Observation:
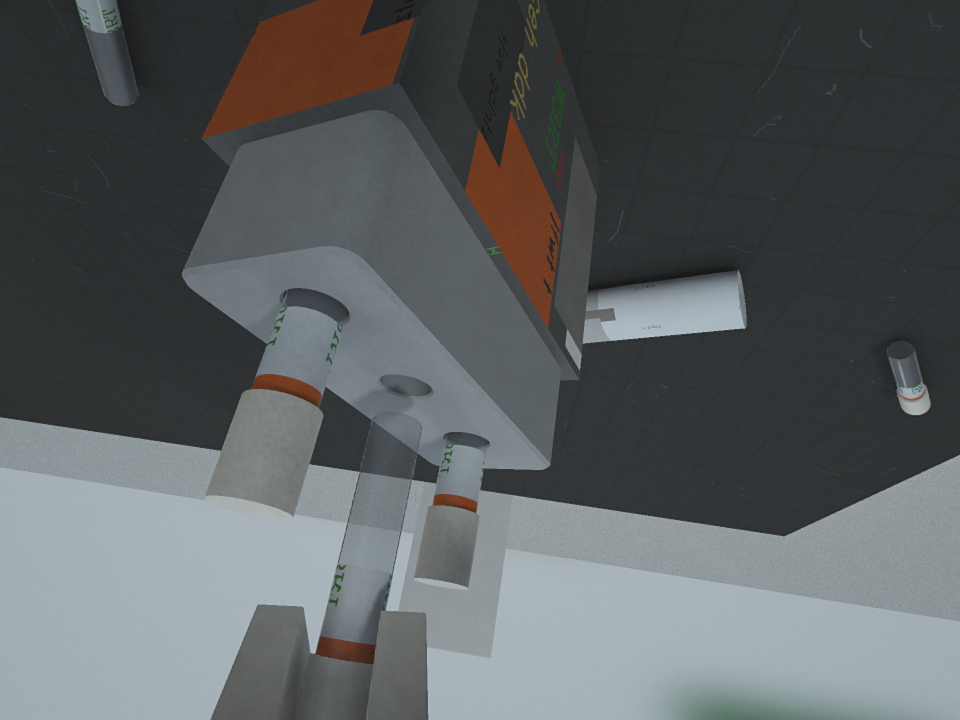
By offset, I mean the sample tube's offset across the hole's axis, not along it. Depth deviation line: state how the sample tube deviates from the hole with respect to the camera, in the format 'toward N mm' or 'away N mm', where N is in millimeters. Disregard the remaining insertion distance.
away 2.1 mm
